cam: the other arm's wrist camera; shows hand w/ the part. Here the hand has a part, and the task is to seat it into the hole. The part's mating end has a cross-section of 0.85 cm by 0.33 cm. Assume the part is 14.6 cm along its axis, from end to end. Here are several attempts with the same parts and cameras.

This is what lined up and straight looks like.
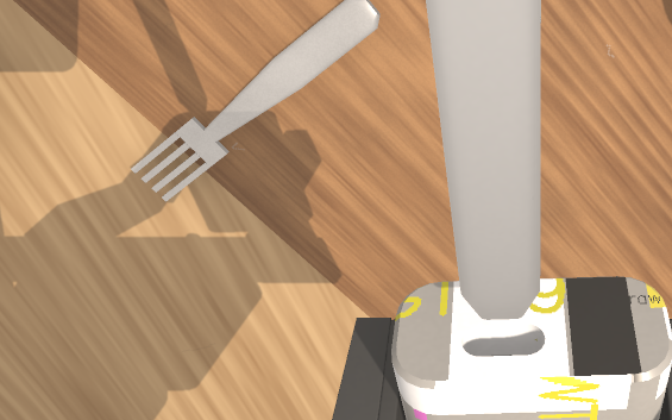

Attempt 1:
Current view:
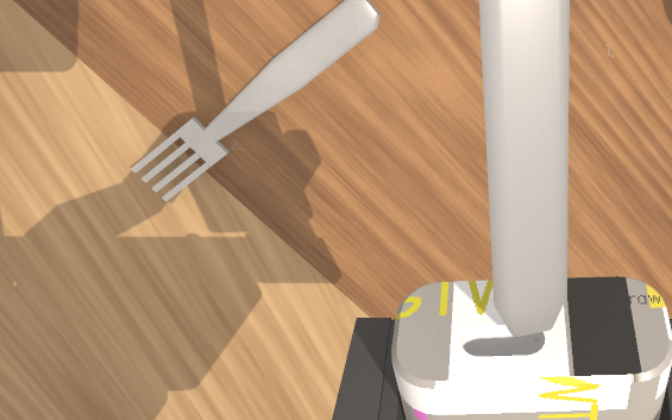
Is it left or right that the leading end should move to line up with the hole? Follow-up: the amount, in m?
left, 0.003 m

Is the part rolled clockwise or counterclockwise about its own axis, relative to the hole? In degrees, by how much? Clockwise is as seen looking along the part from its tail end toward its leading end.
counterclockwise, 17 deg

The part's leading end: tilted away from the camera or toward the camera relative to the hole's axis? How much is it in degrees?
toward, 17 deg
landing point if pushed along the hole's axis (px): (531, 335)

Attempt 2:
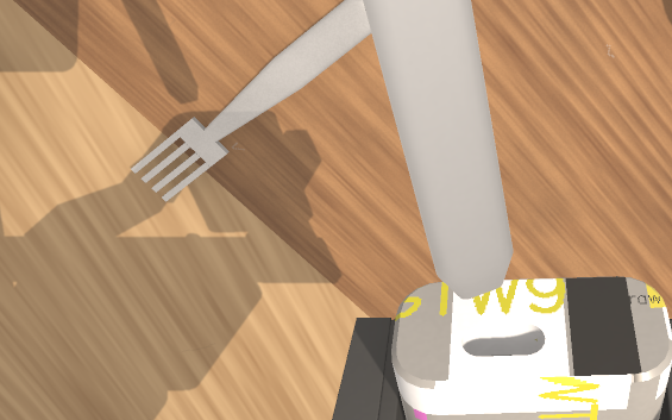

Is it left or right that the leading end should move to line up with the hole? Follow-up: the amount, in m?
right, 0.002 m

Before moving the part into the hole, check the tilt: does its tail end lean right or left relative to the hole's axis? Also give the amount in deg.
left, 5 deg

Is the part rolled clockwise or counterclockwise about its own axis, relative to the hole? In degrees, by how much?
counterclockwise, 21 deg

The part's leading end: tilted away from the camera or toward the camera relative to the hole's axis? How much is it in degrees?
toward, 6 deg
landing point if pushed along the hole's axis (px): (484, 332)

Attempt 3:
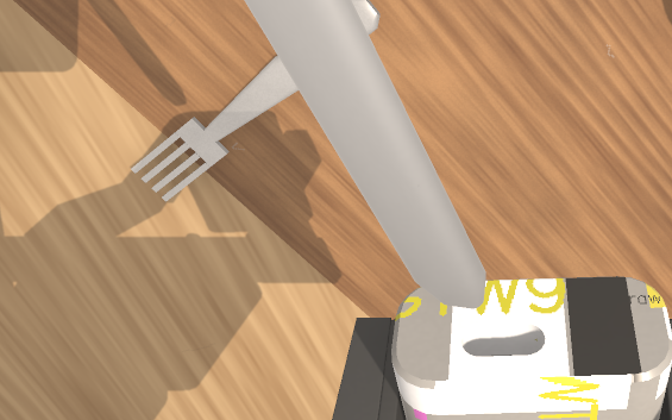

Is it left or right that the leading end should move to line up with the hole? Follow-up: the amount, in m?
right, 0.004 m

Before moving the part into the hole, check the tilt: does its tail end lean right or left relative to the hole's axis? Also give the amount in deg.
left, 16 deg

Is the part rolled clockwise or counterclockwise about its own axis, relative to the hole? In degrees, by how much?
clockwise, 23 deg

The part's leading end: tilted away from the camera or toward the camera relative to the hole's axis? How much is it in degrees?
toward, 3 deg
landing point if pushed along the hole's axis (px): (467, 343)

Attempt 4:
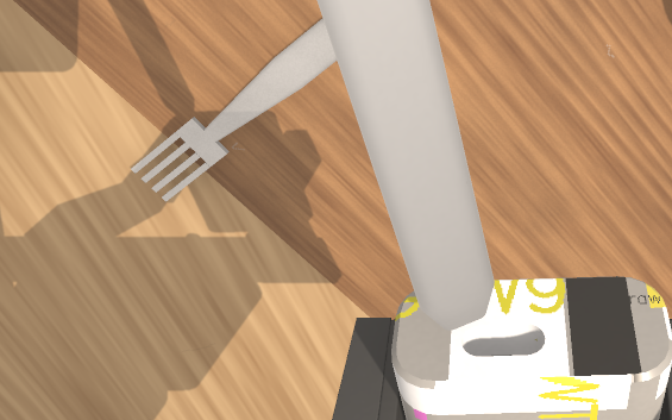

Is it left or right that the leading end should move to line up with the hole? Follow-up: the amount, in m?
right, 0.004 m

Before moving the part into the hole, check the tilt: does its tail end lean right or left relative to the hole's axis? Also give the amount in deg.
left, 7 deg

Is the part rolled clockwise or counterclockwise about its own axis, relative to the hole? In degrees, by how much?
counterclockwise, 22 deg

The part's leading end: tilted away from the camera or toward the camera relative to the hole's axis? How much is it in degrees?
toward, 6 deg
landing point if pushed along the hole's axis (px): (467, 341)

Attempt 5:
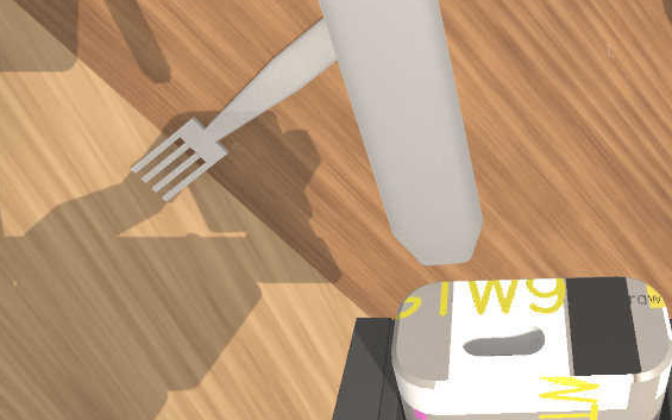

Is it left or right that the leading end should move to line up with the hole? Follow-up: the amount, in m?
right, 0.005 m

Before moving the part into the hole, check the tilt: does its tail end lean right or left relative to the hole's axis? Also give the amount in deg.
left, 5 deg

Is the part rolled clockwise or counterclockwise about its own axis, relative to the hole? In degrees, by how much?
clockwise, 2 deg

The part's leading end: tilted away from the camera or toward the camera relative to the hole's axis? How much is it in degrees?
toward, 5 deg
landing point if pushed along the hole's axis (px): (459, 361)

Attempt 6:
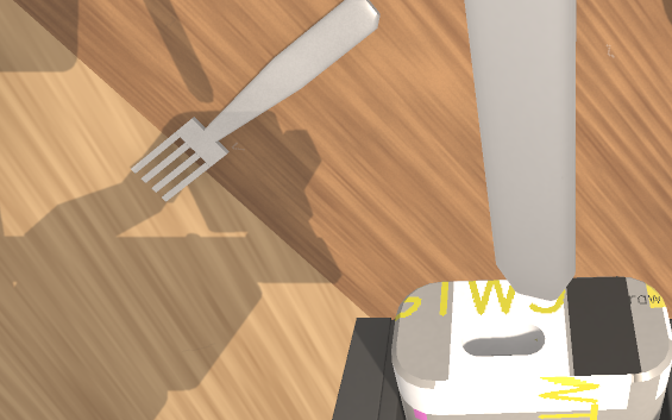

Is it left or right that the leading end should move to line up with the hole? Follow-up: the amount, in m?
left, 0.004 m

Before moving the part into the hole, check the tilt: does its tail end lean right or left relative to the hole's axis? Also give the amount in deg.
left, 2 deg

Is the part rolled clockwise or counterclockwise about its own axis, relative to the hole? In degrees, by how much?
clockwise, 21 deg

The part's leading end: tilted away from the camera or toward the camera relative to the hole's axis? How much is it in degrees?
away, 1 deg
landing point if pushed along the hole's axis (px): (536, 338)

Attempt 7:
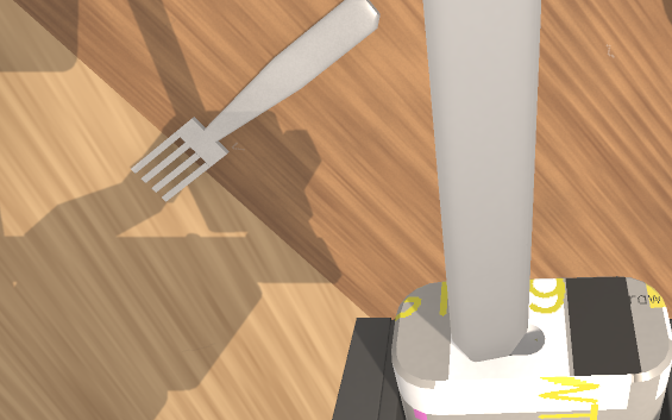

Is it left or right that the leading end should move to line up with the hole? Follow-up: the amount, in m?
right, 0.002 m

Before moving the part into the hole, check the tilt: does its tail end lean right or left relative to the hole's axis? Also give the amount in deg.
right, 2 deg

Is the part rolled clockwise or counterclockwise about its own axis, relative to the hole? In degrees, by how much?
counterclockwise, 12 deg
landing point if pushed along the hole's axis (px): (490, 353)
